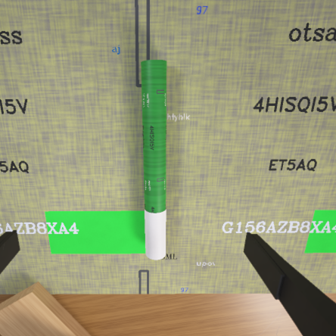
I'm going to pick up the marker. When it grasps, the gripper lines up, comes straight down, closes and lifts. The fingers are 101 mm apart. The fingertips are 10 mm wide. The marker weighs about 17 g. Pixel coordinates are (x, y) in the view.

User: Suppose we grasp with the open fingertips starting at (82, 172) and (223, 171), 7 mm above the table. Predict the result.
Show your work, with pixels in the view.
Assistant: Way in: clear.
The fingers overlap it by 9 mm from their tips.
Width at the pads: 15 mm
Once gripped, the pads press on it head-on.
Weight: about 17 g
Center of mass: (154, 170), 1 mm horizontally from the middle of where it's gripped
The pads can hold that.
Answer: It's held firmly, and lifts cleanly.
